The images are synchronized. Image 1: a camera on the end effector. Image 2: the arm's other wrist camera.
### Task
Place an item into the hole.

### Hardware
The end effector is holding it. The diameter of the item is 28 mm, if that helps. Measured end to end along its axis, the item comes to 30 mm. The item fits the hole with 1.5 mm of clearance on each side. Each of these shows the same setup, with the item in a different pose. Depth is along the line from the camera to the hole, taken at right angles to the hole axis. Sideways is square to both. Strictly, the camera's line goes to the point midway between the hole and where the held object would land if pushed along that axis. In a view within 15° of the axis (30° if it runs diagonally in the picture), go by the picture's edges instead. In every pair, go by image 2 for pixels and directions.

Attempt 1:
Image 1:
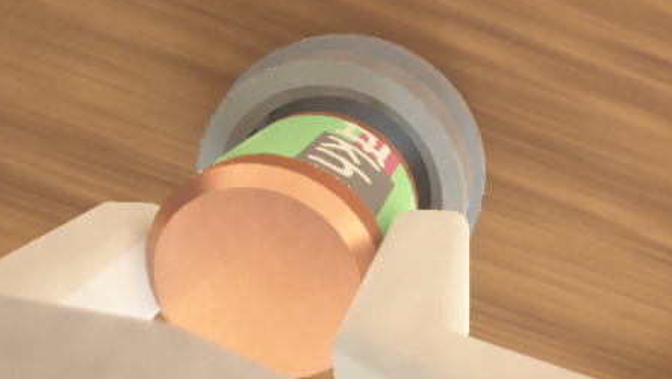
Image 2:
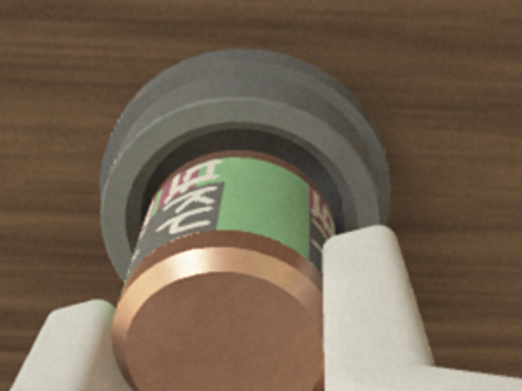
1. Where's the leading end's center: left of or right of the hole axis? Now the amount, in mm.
0.0 mm
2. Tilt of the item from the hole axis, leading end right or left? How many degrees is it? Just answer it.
0°
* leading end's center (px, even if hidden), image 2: [241, 228]
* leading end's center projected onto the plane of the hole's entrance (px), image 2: [241, 227]
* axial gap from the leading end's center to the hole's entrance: 0.1 mm

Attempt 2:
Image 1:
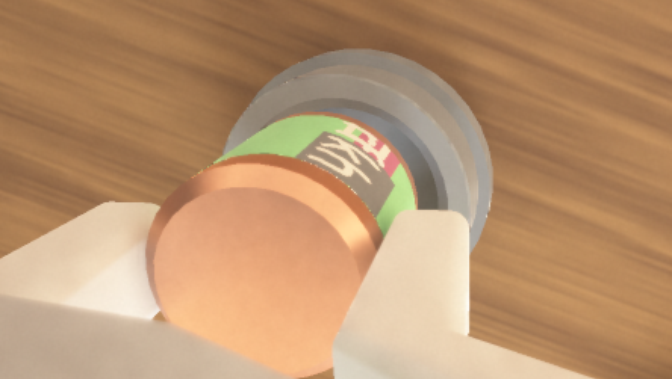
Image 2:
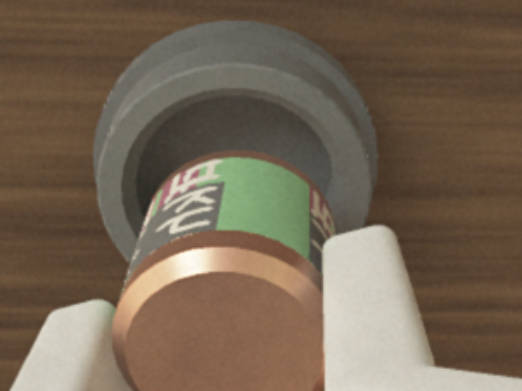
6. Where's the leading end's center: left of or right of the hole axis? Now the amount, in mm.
right, 1.1 mm
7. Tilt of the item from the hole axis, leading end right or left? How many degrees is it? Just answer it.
right, 3°
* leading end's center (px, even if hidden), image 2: [241, 228]
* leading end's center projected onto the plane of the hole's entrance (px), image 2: [242, 209]
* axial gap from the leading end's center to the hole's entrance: 5.7 mm

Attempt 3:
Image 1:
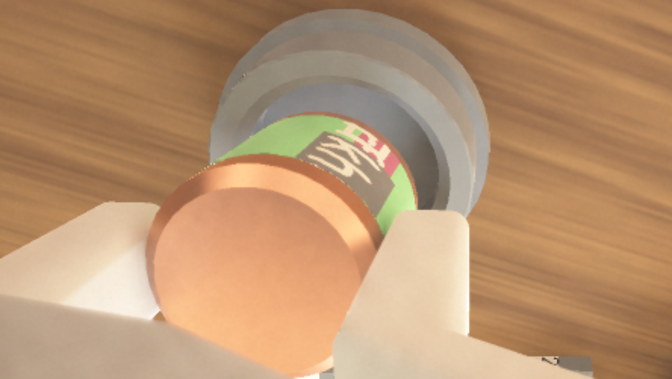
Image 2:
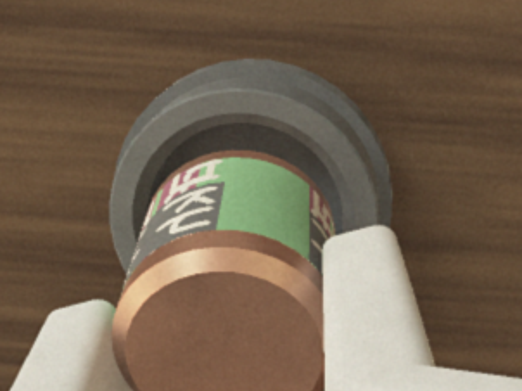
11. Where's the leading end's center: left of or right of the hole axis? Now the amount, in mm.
right, 0.2 mm
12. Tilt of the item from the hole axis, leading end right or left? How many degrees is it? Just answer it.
left, 8°
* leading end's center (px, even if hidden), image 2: [241, 228]
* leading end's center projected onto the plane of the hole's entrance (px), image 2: [246, 217]
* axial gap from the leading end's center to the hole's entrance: 4.8 mm

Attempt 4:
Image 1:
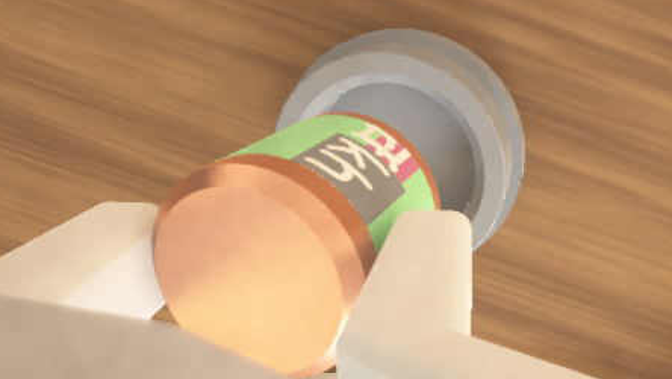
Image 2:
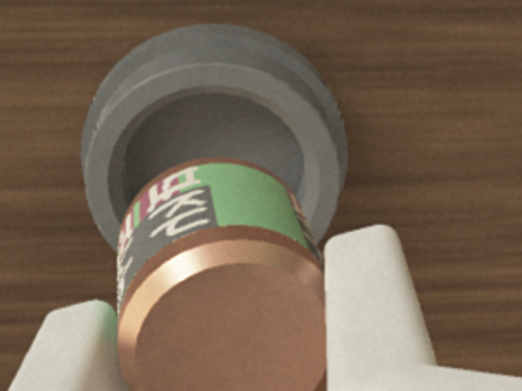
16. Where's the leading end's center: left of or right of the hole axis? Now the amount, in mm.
right, 0.3 mm
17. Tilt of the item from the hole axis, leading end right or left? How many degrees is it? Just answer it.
left, 6°
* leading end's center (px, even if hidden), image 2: [213, 238]
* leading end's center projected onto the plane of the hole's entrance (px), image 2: [216, 189]
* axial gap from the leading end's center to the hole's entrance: 16.3 mm

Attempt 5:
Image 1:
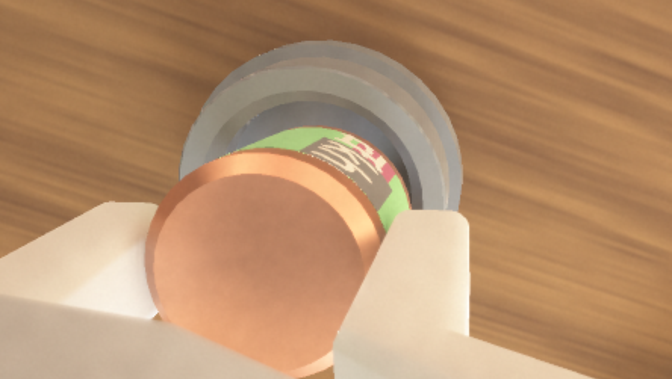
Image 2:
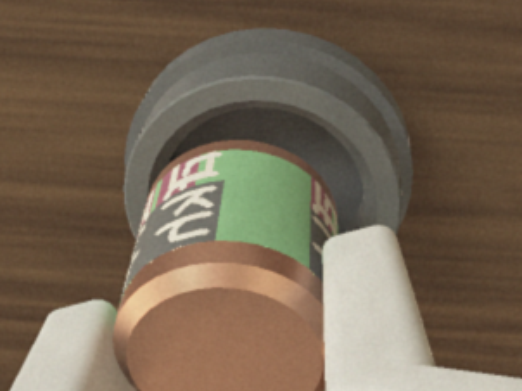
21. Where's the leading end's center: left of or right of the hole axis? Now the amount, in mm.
left, 2.6 mm
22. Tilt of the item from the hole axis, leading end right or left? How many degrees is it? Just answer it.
left, 4°
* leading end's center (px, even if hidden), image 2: [243, 211]
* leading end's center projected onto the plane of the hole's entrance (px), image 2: [245, 202]
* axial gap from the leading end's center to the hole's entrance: 2.8 mm
